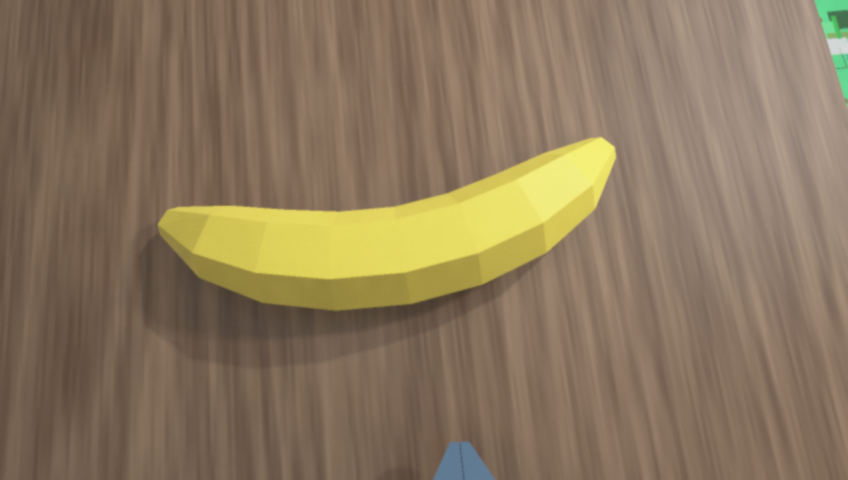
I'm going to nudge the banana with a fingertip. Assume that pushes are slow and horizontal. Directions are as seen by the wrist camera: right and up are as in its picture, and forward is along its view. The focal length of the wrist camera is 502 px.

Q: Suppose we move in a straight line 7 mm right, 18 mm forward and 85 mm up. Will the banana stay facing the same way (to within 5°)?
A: No
